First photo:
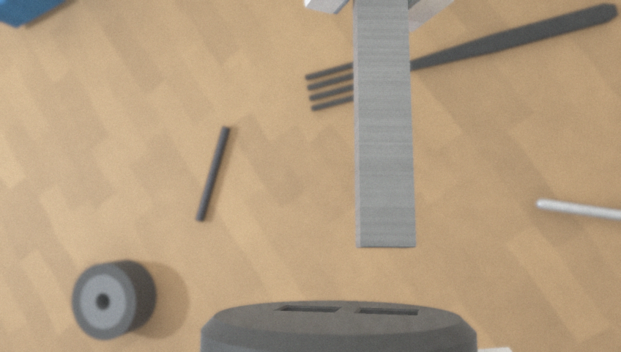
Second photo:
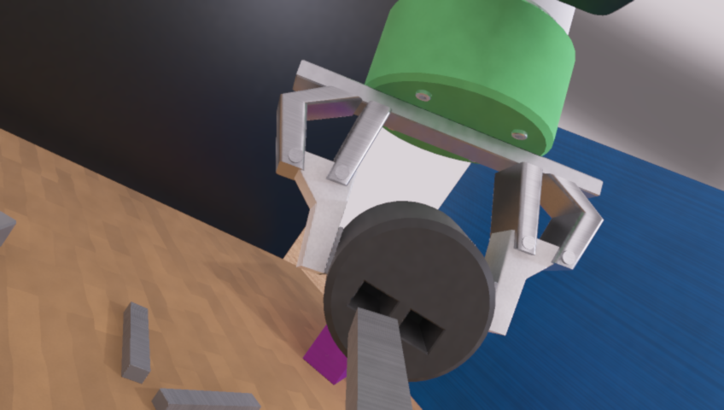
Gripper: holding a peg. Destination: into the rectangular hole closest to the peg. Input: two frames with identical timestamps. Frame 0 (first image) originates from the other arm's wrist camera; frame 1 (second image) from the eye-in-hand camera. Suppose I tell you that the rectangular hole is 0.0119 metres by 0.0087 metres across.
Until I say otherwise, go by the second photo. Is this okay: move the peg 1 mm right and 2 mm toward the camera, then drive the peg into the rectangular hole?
Not yet. Turn the peg 14.5° clockwise, as seen from its tail end. Then make that move, and guide it straight in.

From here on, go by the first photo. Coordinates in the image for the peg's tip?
(384, 247)

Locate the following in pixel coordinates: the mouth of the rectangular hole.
(387, 311)

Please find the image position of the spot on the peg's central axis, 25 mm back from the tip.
(382, 132)

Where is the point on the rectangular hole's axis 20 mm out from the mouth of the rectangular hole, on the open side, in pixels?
(385, 212)

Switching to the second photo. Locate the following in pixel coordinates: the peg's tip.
(372, 326)

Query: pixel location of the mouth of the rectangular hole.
(373, 303)

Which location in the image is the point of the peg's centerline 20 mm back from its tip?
(374, 362)

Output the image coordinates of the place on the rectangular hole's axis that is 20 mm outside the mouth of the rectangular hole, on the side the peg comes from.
(376, 331)

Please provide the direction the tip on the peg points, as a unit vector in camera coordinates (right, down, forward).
[-0.01, -0.21, 0.98]

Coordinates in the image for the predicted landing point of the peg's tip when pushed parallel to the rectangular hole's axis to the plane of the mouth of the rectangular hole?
(371, 309)

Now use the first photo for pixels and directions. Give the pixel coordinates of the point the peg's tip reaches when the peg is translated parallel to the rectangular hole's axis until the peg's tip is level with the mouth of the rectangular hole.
(386, 310)
